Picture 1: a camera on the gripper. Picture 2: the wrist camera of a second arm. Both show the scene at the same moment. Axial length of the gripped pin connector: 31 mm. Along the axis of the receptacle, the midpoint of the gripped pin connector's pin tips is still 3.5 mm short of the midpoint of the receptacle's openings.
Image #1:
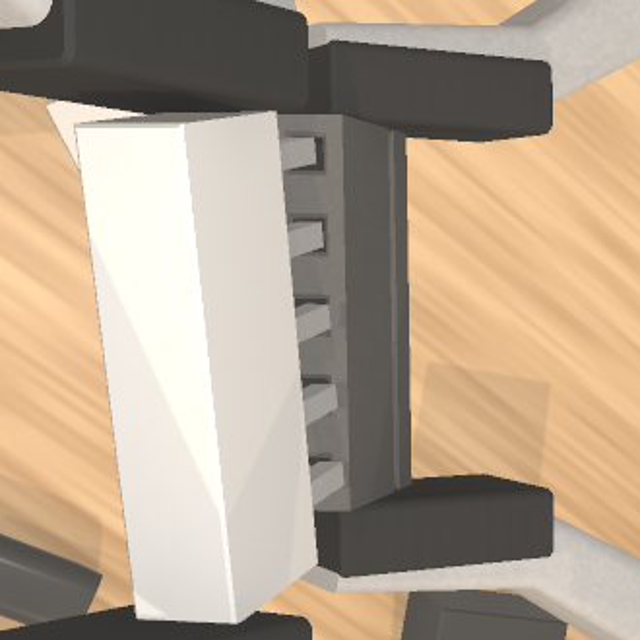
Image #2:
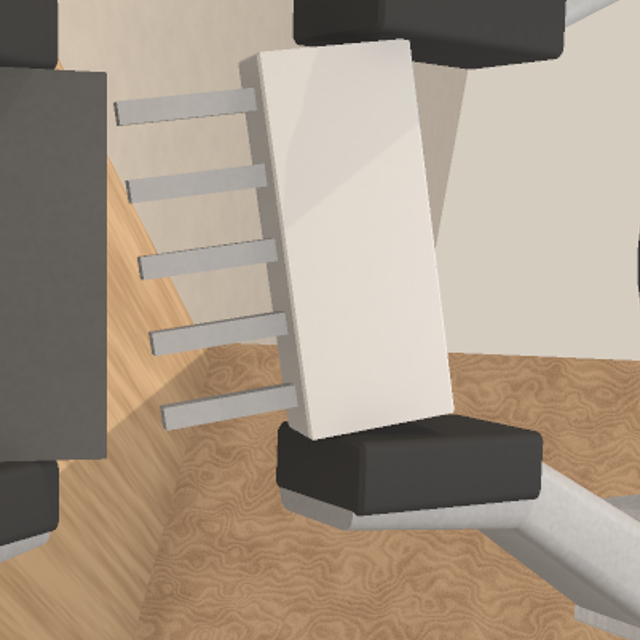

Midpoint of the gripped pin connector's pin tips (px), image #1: (318, 316)
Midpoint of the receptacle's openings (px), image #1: (309, 315)
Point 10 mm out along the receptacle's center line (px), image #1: (272, 317)
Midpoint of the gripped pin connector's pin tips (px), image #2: (140, 268)
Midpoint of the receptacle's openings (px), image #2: (105, 266)
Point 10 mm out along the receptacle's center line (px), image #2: (201, 268)
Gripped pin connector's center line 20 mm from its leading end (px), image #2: (323, 242)
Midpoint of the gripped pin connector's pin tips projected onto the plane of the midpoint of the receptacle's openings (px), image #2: (106, 268)
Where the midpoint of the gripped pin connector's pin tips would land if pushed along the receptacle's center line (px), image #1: (329, 315)
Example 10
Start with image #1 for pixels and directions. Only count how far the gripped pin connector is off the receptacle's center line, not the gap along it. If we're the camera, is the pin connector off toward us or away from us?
toward us
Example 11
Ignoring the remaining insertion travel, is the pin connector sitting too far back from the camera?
No.
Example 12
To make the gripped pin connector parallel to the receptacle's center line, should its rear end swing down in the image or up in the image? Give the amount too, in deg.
8° up
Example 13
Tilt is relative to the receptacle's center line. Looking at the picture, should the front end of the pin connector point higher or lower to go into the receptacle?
lower
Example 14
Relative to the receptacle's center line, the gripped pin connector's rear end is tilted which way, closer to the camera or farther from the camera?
Farther
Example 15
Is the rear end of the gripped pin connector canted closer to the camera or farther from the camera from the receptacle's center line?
Farther
